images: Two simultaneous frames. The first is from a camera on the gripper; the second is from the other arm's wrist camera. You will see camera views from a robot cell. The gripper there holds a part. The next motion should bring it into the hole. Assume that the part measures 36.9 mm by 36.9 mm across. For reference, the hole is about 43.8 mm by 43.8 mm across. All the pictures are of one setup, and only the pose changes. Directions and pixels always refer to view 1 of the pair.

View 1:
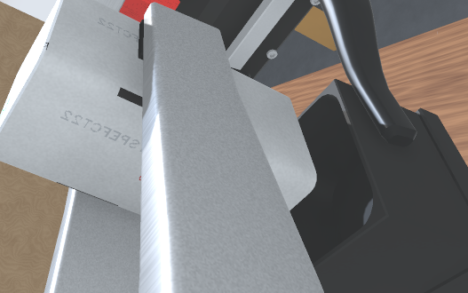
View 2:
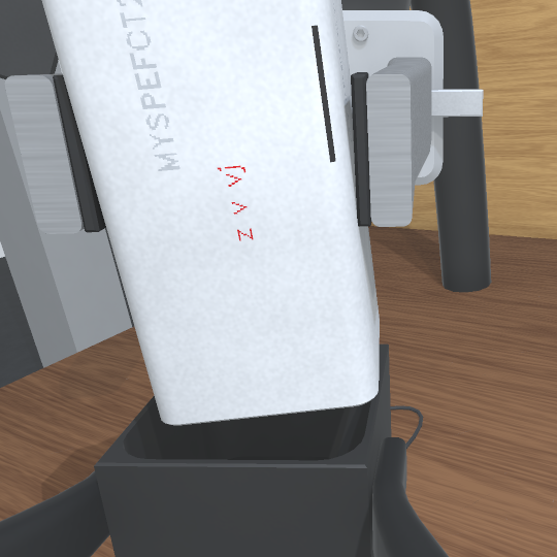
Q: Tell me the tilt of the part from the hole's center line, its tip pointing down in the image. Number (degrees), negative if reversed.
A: 4
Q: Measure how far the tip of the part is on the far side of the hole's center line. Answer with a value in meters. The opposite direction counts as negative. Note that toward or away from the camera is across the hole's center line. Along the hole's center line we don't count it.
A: 0.0073
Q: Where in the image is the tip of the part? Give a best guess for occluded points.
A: (264, 171)
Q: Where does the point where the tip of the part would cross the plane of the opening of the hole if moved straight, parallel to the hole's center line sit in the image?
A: (290, 180)

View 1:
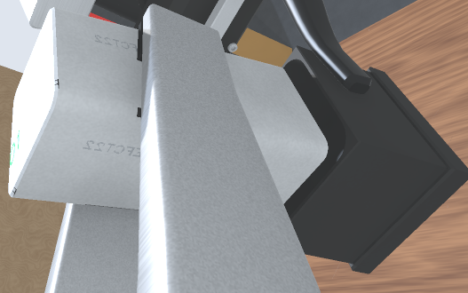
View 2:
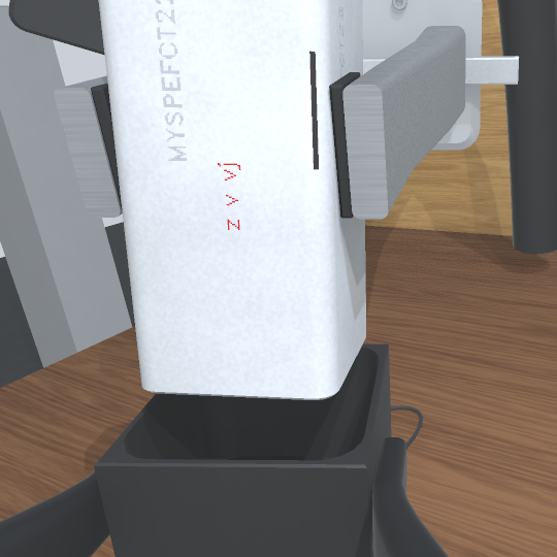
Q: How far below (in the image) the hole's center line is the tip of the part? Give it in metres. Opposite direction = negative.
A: 0.0017
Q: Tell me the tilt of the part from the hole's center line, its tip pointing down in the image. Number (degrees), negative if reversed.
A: -4
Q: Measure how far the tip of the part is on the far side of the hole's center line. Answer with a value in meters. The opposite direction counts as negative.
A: -0.0029
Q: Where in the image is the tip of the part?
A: (272, 142)
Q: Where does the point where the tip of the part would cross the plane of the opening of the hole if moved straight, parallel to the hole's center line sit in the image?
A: (287, 146)

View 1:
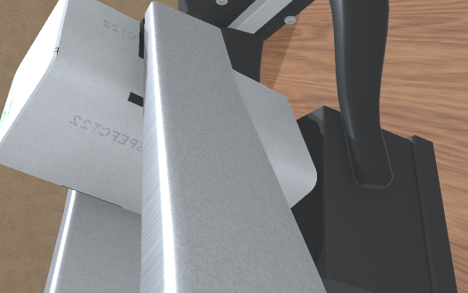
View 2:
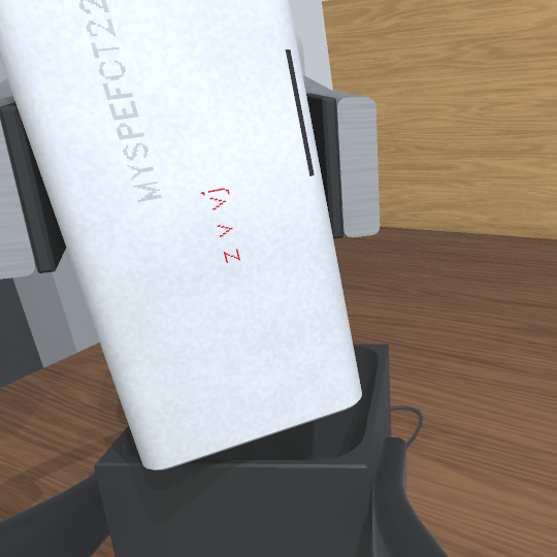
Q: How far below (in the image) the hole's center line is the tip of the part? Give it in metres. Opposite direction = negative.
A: -0.0076
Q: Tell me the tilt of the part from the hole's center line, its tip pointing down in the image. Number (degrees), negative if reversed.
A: 3
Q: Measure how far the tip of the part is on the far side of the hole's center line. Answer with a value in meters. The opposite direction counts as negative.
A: 0.0021
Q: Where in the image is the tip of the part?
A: (262, 169)
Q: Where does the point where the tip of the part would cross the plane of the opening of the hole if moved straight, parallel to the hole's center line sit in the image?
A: (276, 174)

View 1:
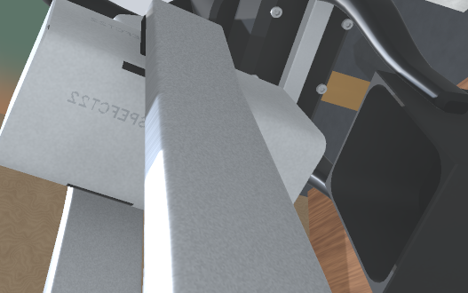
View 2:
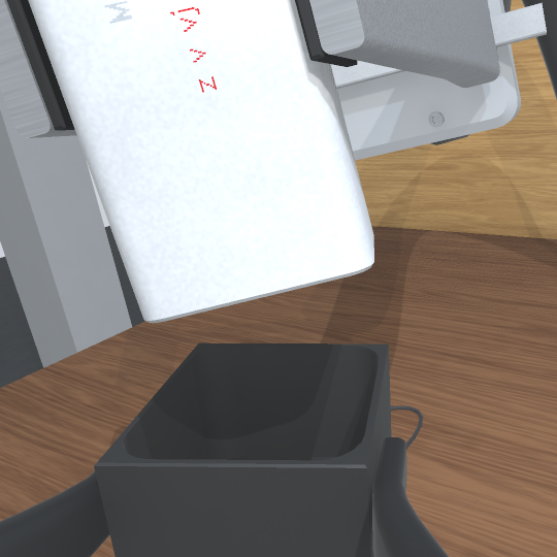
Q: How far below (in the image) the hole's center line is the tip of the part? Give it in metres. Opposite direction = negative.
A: 0.0018
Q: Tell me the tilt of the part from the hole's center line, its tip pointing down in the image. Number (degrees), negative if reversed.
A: 7
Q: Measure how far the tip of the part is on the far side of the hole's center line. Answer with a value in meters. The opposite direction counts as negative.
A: 0.0078
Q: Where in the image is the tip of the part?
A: (273, 161)
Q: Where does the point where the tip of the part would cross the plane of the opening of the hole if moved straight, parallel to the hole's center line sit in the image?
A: (361, 179)

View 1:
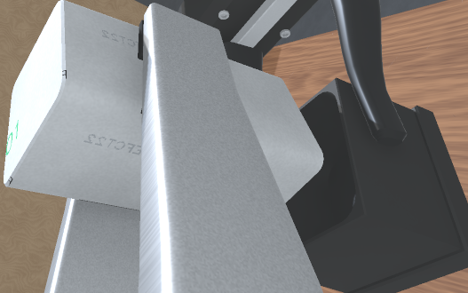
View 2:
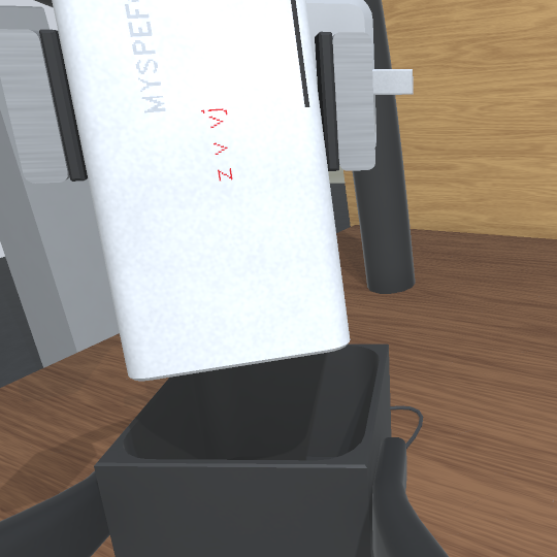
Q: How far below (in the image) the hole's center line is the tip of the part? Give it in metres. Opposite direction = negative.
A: -0.0024
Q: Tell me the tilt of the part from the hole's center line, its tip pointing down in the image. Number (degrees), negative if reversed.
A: -4
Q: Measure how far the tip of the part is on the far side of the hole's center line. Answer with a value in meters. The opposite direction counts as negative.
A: 0.0002
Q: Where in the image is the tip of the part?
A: (266, 151)
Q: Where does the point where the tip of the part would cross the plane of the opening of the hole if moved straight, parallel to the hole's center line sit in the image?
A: (301, 164)
